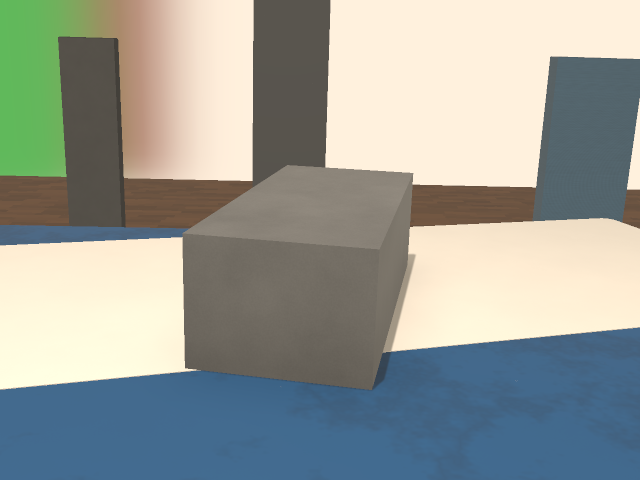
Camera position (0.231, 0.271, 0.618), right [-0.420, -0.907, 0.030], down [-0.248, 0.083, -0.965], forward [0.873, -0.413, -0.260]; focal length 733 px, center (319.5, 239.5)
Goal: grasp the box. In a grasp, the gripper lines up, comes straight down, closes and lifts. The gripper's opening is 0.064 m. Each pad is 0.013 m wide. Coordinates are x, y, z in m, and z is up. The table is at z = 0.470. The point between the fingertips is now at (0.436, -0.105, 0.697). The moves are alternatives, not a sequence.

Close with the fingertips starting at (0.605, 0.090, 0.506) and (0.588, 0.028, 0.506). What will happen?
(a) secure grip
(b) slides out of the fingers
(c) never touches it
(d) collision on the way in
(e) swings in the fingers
d

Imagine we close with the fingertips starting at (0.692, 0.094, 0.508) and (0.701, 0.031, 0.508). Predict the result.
It slips out as the fingers close.
